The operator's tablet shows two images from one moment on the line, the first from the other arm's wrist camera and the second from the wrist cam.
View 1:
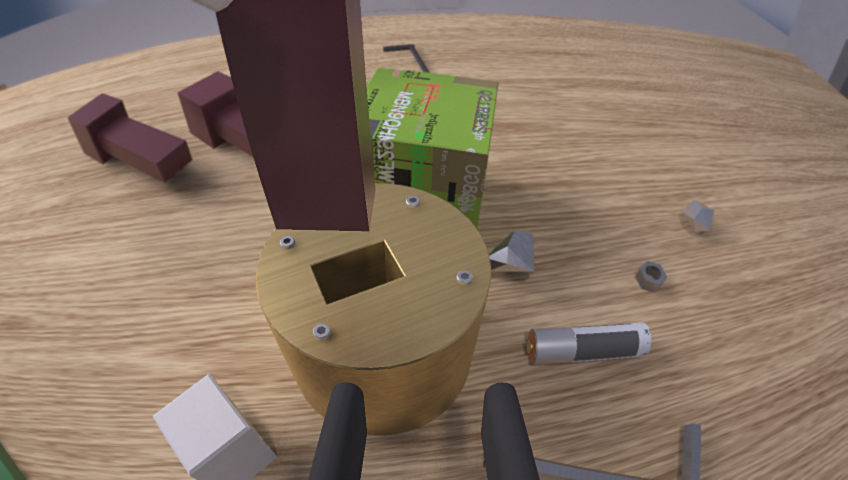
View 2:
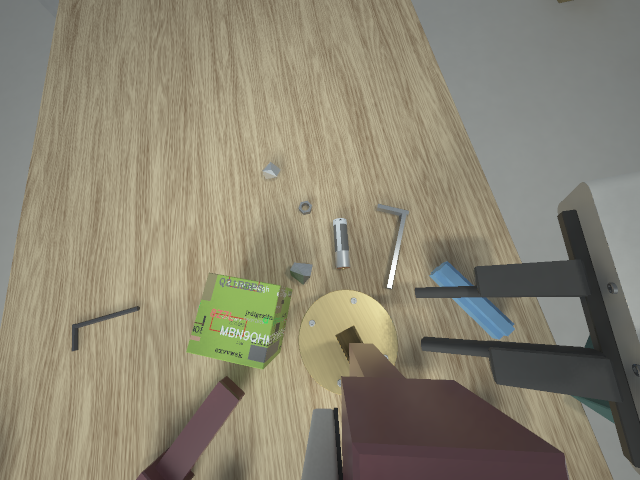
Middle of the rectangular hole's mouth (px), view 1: (356, 270)
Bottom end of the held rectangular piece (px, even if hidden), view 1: (327, 212)
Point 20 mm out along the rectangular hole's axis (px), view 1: (350, 223)
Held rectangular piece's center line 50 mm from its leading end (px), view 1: (293, 22)
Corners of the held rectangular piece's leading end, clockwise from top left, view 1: (293, 195), (370, 196), (365, 231), (282, 229)
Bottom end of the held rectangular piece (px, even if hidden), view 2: (361, 363)
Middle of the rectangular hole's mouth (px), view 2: (353, 346)
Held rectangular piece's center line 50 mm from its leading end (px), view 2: (378, 398)
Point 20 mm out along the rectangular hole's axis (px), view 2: (355, 352)
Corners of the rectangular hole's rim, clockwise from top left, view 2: (335, 335), (353, 325), (371, 357), (351, 368)
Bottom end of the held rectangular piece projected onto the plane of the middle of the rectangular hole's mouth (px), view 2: (356, 354)
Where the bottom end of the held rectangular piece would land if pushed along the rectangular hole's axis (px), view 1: (338, 276)

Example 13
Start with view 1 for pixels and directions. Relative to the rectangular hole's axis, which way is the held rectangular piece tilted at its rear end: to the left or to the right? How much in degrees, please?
Left, 1°

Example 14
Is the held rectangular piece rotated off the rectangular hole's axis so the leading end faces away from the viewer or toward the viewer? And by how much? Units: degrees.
0°

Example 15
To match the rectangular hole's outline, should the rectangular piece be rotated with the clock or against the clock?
against

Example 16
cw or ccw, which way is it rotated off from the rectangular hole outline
cw

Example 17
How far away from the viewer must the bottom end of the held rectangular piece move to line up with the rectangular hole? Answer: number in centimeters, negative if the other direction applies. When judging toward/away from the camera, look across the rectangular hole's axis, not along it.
0.11

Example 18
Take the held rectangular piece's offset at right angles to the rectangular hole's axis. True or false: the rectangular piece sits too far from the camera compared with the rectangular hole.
False

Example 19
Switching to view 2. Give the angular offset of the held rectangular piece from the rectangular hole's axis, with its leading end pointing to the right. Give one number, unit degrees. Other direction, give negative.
-1
